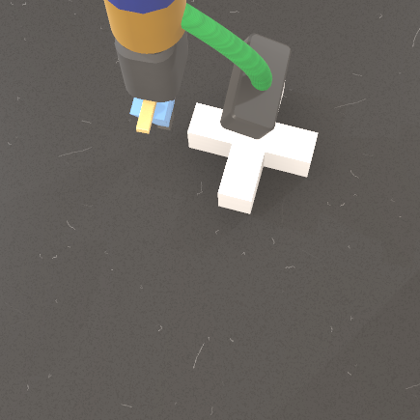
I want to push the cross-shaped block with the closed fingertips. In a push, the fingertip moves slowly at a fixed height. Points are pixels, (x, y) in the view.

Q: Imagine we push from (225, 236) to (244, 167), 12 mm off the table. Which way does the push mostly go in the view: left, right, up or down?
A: up

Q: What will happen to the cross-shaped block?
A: It slides along with almost no turn.
